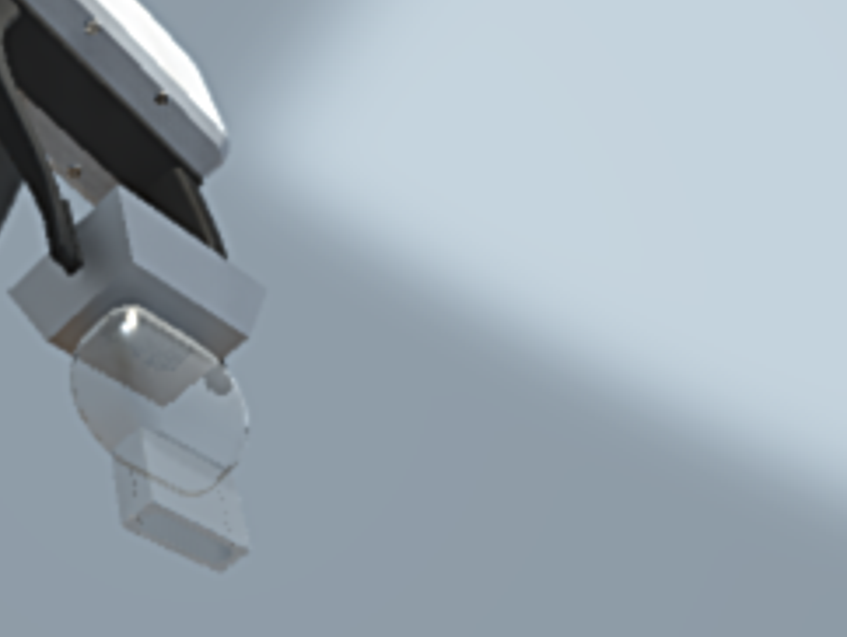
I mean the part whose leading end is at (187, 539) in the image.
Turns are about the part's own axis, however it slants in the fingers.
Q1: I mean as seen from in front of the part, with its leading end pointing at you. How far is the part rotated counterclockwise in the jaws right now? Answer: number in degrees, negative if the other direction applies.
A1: 7
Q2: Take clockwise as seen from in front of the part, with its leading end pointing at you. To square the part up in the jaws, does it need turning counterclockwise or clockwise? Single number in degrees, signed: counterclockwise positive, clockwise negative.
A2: -7
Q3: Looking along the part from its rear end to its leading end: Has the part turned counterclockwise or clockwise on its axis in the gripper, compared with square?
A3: clockwise
